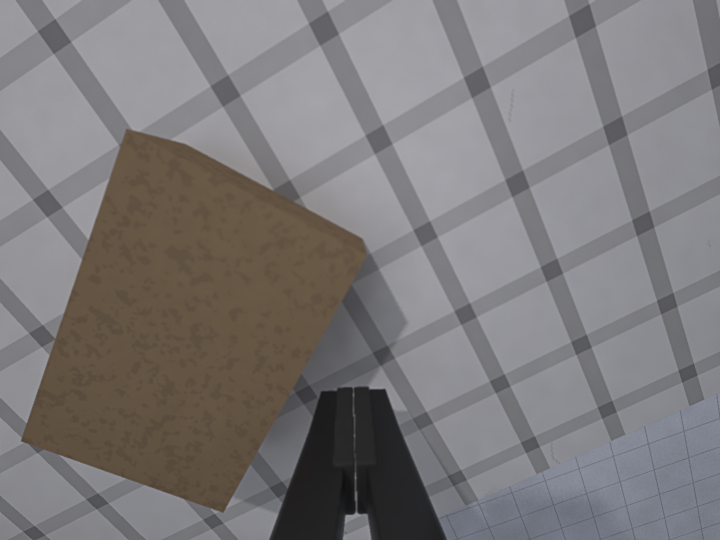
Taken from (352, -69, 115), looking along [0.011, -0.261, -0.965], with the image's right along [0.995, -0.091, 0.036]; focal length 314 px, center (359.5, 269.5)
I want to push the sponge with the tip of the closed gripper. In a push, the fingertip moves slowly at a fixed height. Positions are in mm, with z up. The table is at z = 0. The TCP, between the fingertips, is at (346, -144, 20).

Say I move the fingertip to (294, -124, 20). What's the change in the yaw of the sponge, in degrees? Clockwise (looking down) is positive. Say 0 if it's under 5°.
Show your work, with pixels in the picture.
The push goes from (353, 407) to (191, 371).
In the picture, it goes mostly left.
The center of mass is at (204, 332). Projected to the push's height, it's at (196, 340).
The push's line passes below the center of mass.
Pushing left, below the center of mass, turns it clockwise.
Answer: 24

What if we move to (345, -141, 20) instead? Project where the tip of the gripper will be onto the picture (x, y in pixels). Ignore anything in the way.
(349, 400)
